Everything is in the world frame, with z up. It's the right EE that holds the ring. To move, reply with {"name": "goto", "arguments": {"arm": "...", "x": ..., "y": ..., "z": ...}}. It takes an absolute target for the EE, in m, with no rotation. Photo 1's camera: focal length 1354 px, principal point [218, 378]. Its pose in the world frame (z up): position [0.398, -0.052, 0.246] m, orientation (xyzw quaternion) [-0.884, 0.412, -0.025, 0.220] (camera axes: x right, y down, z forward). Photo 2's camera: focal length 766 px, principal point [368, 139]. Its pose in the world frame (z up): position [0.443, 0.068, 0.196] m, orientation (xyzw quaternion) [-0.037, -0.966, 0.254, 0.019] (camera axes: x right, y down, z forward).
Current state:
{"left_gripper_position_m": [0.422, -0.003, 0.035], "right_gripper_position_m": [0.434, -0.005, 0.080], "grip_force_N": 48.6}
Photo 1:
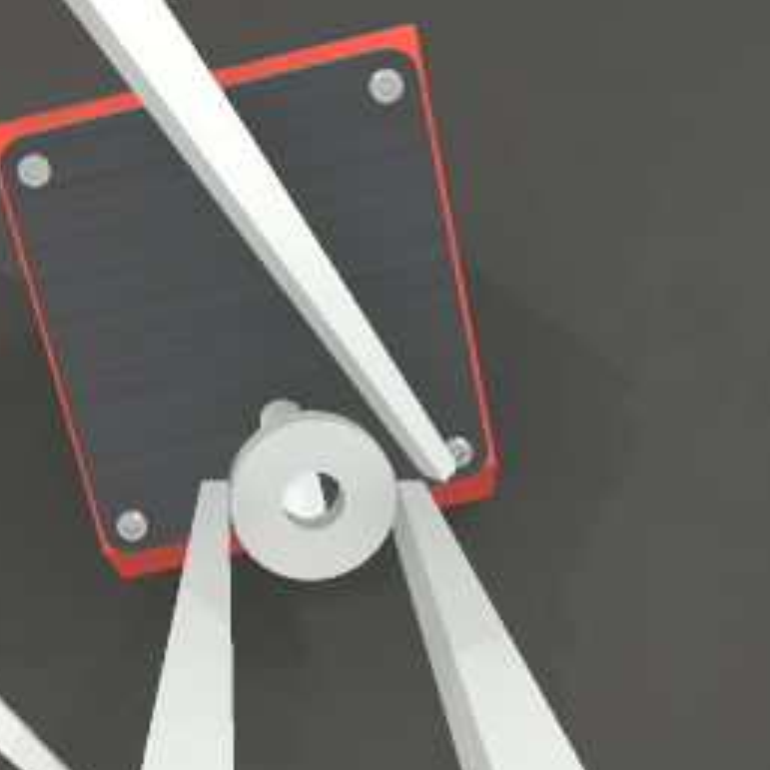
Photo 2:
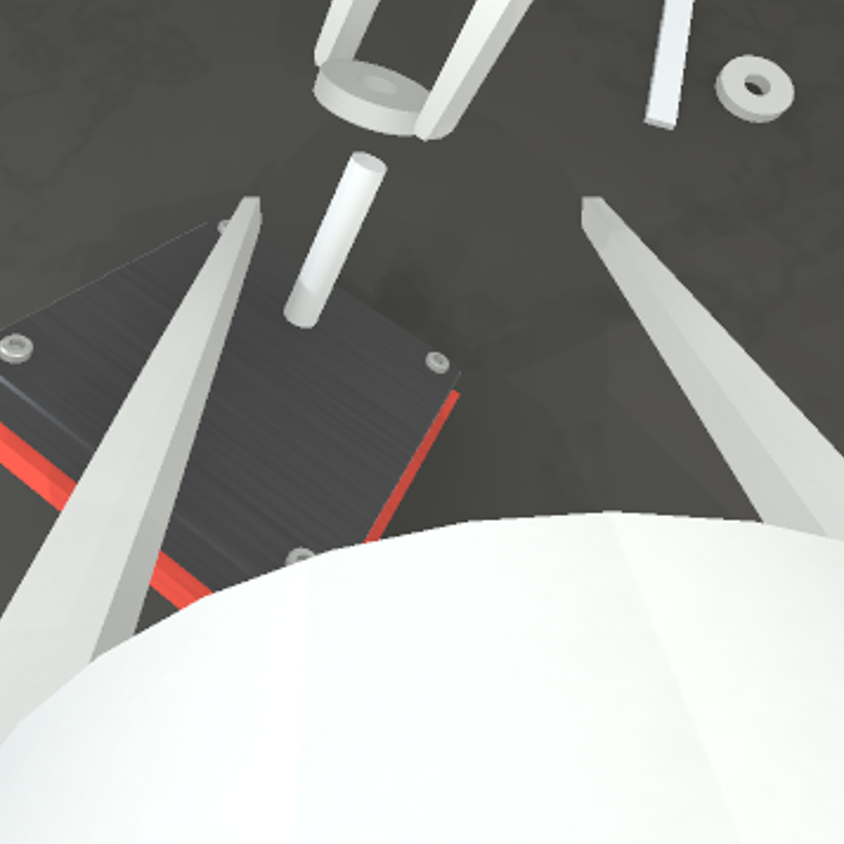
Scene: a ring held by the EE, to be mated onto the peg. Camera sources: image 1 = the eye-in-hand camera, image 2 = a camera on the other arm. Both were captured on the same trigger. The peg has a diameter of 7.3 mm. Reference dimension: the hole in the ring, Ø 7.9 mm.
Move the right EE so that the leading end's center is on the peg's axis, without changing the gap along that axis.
{"name": "goto", "arguments": {"arm": "right", "x": 0.429, "y": -0.008, "z": 0.075}}
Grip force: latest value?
48.6 N
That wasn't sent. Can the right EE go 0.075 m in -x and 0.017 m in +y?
{"name": "goto", "arguments": {"arm": "right", "x": 0.359, "y": 0.012, "z": 0.080}}
